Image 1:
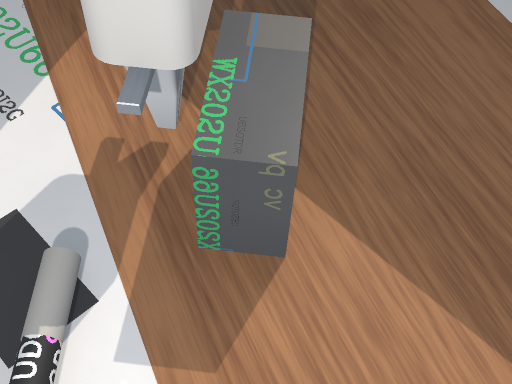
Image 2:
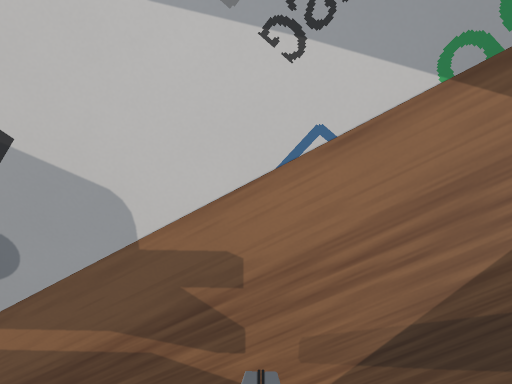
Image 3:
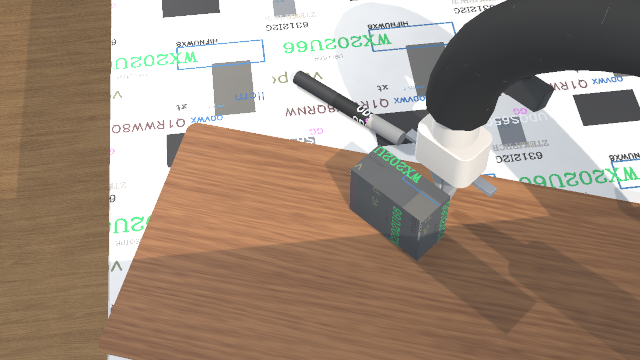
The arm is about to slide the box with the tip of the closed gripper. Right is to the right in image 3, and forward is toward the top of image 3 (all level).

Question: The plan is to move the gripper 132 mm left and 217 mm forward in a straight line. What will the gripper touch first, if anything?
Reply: The marker
